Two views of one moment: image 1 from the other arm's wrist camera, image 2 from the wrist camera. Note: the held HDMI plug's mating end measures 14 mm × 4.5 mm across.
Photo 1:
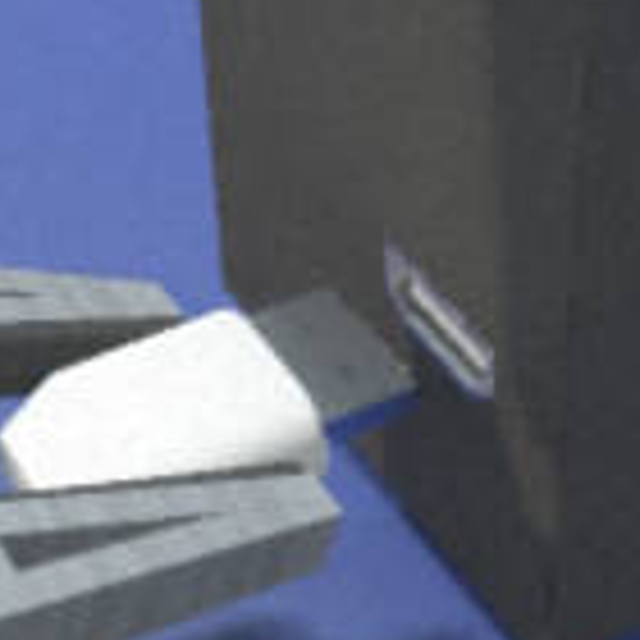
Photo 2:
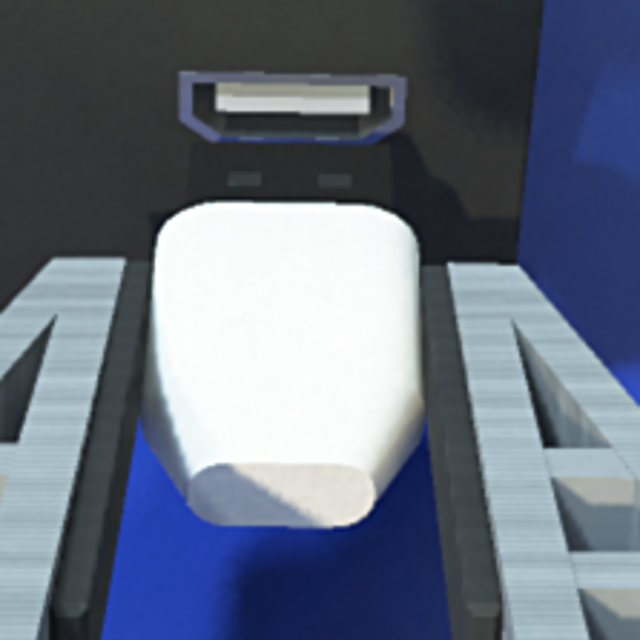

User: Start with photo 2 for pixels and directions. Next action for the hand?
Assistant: It's lined up and straight, so slide it straight in.
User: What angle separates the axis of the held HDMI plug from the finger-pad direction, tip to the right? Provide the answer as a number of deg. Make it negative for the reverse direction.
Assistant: 0
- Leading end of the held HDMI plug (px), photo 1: (374, 354)
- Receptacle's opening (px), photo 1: (439, 328)
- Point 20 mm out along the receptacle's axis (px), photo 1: (223, 415)
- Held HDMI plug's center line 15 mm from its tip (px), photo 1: (209, 420)
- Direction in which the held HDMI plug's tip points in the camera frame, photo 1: [0.85, -0.38, 0.37]
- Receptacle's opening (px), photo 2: (292, 111)
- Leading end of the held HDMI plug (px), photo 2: (290, 165)
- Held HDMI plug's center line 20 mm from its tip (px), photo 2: (284, 367)
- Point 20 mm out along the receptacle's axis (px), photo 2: (287, 300)
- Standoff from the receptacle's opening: 6.1 mm
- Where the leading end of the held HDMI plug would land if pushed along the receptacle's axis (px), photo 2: (292, 111)
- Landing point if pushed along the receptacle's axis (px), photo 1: (438, 328)
